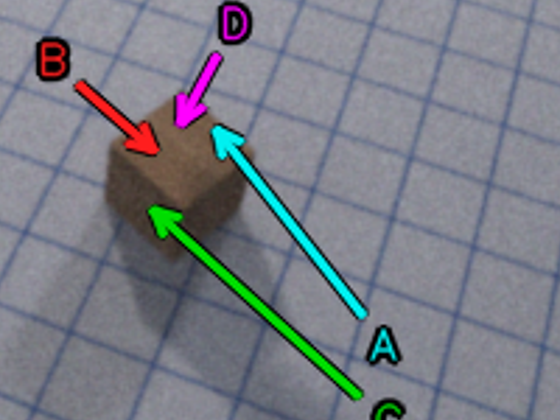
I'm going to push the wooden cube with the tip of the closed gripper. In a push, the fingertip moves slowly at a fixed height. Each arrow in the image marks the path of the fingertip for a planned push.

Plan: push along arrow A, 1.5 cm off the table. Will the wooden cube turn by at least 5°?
Yes
